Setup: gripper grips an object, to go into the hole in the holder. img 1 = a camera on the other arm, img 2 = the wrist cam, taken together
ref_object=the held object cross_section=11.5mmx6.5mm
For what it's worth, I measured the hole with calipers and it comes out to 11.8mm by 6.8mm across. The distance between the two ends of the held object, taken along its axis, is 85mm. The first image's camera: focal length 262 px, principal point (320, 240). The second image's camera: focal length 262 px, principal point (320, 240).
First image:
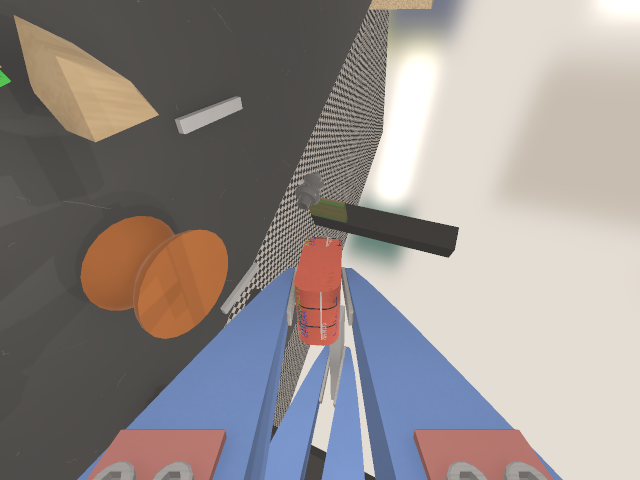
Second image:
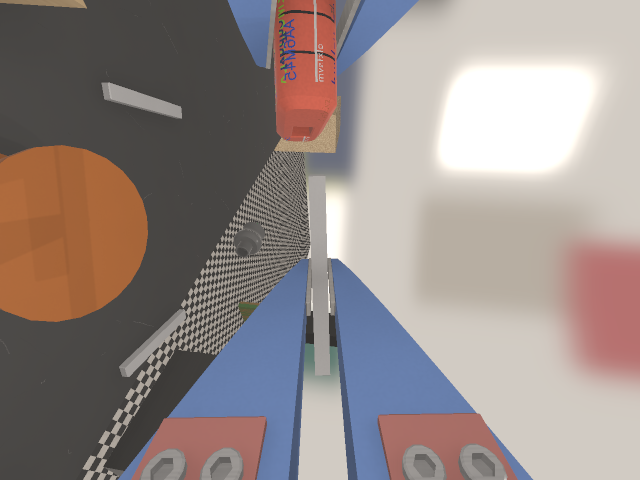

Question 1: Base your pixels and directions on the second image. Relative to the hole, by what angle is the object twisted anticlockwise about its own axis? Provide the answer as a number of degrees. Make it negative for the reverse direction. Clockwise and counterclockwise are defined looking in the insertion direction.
+11
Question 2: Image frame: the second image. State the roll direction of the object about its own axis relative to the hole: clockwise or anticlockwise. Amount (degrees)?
anticlockwise, 11°
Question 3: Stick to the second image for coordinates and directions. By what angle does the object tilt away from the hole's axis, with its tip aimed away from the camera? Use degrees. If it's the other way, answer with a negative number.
-2
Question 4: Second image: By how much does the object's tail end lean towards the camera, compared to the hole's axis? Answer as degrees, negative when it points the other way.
-2
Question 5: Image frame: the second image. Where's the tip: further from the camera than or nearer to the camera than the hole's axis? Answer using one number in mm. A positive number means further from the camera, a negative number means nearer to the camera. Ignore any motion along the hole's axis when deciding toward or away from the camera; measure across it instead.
+11.2
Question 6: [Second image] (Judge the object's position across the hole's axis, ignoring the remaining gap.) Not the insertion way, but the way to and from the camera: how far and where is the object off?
11.2 mm too far from the camera
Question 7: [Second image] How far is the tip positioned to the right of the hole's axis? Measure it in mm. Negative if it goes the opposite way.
+5.4
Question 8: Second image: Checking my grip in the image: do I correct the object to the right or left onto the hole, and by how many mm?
Left, 5.4 mm
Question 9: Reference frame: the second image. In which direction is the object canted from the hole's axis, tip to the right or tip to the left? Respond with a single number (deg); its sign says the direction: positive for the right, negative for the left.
-1
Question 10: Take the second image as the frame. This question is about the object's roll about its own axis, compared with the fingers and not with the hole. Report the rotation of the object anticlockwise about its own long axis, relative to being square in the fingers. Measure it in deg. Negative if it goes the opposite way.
+1
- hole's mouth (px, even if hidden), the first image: (322, 306)
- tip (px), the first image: (337, 311)
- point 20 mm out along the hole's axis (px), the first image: (323, 334)
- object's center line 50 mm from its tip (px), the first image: (337, 365)
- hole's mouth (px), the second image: (302, 132)
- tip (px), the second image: (317, 175)
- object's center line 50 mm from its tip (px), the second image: (320, 294)
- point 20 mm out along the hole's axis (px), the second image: (303, 189)
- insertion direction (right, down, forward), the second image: [-0.02, -0.99, -0.11]
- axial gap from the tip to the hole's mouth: 13.6 mm
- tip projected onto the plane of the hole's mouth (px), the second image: (316, 140)
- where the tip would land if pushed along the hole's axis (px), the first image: (337, 292)
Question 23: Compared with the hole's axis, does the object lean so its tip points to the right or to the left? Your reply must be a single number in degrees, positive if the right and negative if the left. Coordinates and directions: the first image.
-1
